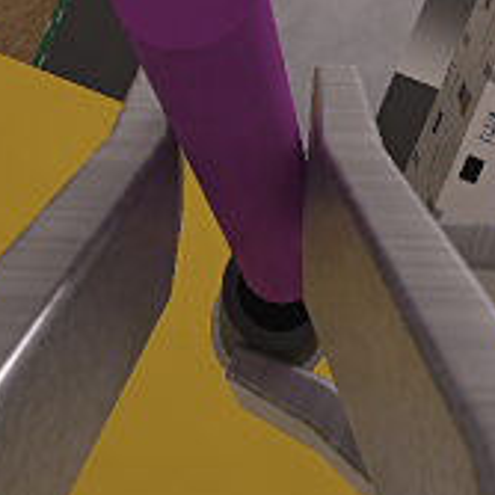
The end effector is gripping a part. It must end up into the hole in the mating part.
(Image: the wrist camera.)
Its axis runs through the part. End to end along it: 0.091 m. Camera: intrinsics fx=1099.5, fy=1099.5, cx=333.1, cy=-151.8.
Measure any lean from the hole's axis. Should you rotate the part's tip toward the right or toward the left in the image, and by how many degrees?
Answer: Toward the left, 9°
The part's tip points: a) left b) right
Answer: b
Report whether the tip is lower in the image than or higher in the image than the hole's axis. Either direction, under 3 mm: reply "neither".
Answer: neither
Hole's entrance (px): (280, 286)
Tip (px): (283, 257)
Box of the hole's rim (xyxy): [237, 242, 322, 332]
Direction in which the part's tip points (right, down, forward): [0.06, 0.57, 0.82]
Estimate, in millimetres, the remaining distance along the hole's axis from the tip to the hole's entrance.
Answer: Can't tell exactly when looking along the axis: roughly 0 to 20 mm. A side view would settle it.
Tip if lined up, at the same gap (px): (285, 267)
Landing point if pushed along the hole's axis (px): (278, 276)
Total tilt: 9°
